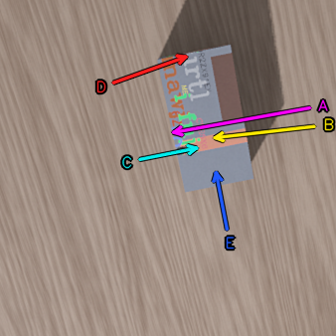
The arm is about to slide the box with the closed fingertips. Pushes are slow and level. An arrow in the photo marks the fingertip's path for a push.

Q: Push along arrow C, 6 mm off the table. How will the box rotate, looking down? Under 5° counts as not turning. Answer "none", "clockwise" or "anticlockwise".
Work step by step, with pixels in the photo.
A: The push goes from (139, 159) to (196, 148).
In the photo, it goes mostly right.
The center of mass is at (205, 117).
The push's line passes below the center of mass.
Pushing right, below the center of mass, turns it counterclockwise.
Answer: anticlockwise
